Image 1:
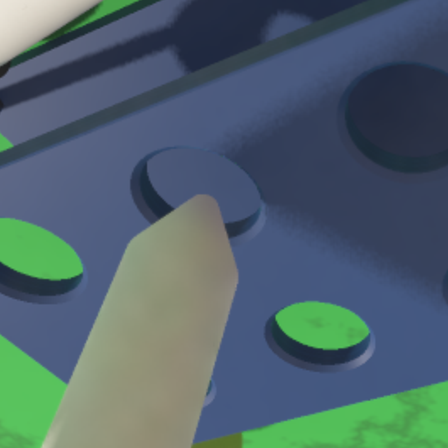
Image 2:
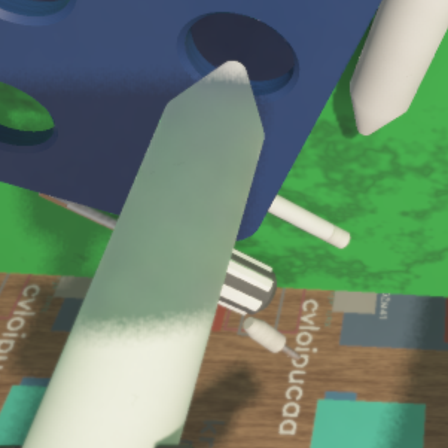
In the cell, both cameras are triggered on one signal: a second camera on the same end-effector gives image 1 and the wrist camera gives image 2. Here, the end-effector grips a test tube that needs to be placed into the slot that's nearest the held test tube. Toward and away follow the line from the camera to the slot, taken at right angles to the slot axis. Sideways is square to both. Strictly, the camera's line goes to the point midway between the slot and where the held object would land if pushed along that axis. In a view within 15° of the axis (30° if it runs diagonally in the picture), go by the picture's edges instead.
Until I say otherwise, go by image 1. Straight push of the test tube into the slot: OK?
Yes. It's lined up and straight, so slide it straight in.
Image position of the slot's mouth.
[199, 200]
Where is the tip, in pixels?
[205, 203]
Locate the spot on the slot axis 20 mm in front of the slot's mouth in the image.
[173, 273]
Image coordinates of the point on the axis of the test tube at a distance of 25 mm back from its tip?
[172, 297]
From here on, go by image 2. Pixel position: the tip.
[234, 69]
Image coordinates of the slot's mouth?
[238, 61]
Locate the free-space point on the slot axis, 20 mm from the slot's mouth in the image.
[216, 126]
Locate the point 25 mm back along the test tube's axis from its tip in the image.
[205, 154]
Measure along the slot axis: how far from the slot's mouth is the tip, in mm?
1.3 mm
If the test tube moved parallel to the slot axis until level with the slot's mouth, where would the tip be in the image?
[236, 65]
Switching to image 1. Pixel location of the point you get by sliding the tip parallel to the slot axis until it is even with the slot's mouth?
[206, 199]
